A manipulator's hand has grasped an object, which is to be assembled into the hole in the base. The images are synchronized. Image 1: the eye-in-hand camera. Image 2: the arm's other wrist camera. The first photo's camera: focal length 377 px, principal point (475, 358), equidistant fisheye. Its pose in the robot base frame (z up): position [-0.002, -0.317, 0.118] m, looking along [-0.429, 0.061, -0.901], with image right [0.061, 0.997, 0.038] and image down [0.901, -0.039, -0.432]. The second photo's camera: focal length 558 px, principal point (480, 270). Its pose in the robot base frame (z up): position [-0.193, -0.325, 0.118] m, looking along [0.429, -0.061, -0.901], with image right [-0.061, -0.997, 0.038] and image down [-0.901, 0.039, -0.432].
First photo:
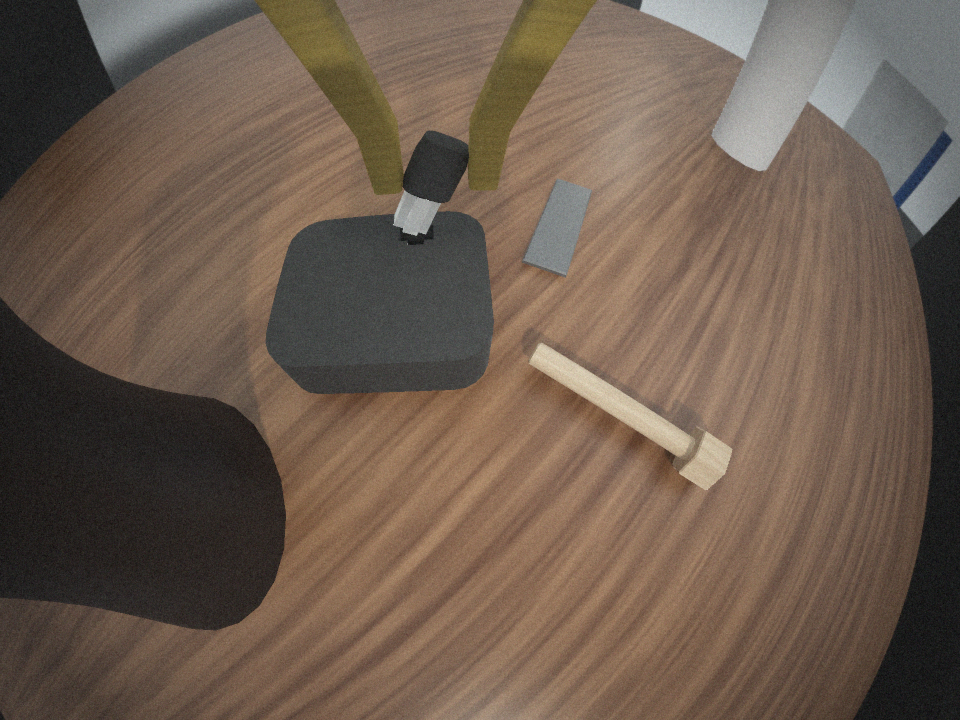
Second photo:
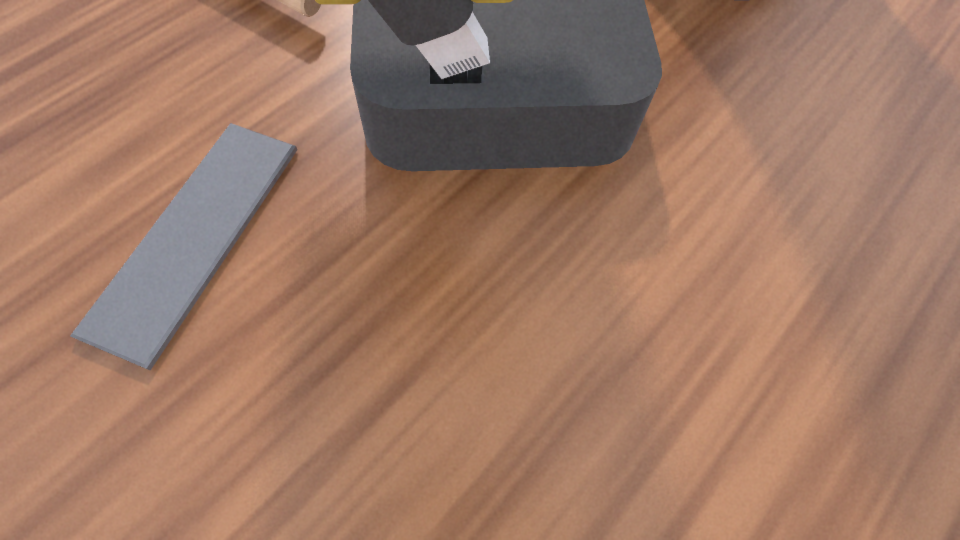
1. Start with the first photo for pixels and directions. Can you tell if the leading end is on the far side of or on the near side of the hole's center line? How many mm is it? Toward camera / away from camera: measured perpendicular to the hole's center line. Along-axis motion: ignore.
Far side, 0.5 mm
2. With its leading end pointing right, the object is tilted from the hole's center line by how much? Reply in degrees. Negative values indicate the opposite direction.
-25.2
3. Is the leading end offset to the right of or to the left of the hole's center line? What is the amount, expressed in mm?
Left, 1.7 mm
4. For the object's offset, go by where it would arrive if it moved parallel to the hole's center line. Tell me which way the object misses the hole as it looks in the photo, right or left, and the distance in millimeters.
Left, 1.7 millimeters
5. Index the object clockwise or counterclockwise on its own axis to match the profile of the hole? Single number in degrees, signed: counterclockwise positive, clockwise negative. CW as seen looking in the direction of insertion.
0.0
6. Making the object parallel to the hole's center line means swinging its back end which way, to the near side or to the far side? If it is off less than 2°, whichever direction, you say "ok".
Near side
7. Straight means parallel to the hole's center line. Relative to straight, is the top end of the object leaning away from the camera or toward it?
It leans 5.4 degrees away from the camera.
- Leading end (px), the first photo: (409, 224)
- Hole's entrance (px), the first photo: (415, 232)
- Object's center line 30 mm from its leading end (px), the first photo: (443, 151)
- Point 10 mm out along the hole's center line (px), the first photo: (413, 212)
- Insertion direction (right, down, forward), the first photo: [-0.04, 0.43, 0.90]
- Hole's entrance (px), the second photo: (456, 71)
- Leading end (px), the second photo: (464, 59)
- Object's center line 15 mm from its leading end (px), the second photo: (435, 14)
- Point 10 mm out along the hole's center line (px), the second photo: (456, 36)
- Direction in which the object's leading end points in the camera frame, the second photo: [0.37, 0.25, 0.90]
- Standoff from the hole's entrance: 3.8 mm
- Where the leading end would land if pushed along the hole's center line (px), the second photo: (464, 72)
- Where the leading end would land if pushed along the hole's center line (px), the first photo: (410, 232)
